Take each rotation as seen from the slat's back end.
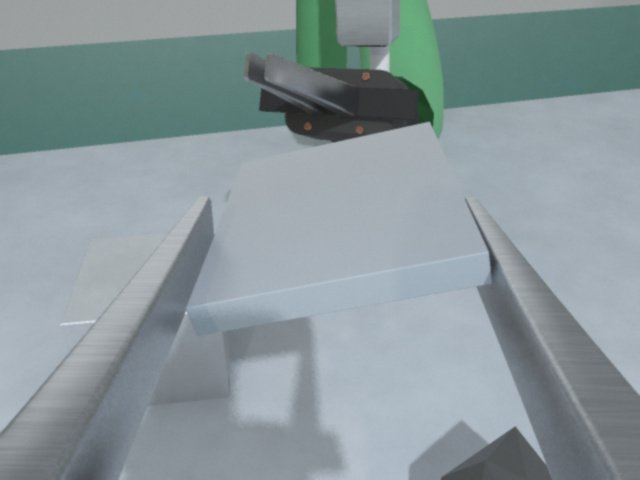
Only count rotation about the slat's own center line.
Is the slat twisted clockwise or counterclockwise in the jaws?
counterclockwise
